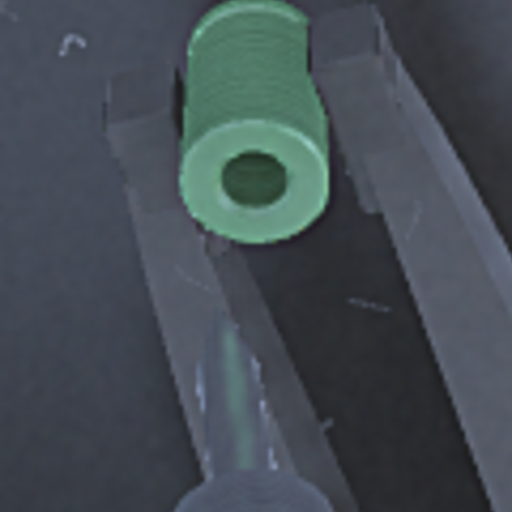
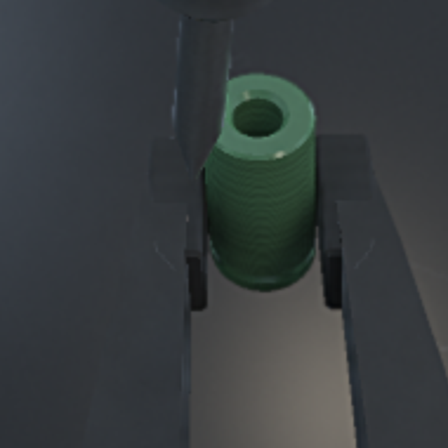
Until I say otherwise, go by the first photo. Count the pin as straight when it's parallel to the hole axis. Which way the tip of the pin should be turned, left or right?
It should be turned to the right.
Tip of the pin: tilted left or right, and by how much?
Left by 7°
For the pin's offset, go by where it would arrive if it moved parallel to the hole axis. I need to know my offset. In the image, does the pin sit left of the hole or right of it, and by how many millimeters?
Left of it, 3.2 mm
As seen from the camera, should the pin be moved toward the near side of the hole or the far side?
near
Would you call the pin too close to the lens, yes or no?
No
